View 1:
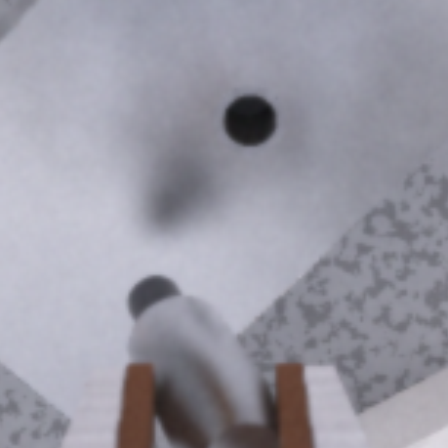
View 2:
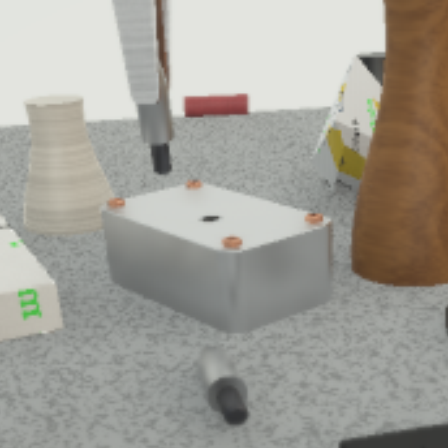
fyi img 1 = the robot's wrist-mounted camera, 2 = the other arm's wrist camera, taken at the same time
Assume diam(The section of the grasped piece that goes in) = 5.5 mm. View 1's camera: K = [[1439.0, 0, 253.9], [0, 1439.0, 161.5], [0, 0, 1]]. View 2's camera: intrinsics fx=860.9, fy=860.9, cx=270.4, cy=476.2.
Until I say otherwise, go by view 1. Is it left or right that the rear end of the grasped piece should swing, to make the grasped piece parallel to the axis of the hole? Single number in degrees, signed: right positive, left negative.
-15
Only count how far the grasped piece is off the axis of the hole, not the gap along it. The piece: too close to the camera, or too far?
Too far
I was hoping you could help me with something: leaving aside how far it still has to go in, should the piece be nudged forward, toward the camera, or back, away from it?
forward
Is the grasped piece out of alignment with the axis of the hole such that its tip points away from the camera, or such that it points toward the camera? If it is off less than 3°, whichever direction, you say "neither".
neither
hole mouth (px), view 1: [250, 120]
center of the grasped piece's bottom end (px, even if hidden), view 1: [152, 297]
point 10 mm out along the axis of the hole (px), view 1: [252, 151]
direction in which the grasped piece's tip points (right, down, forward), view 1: [-0.29, -0.31, 0.91]
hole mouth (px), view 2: [210, 218]
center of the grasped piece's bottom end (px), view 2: [163, 171]
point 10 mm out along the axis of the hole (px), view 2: [208, 184]
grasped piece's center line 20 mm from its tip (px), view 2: [153, 106]
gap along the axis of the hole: 11 mm
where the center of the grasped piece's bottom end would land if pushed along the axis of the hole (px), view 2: [167, 209]
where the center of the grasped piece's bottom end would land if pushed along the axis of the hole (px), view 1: [156, 253]
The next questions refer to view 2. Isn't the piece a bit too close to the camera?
No
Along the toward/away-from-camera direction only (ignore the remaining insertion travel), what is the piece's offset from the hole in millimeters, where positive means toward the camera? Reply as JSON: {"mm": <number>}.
{"mm": -13}
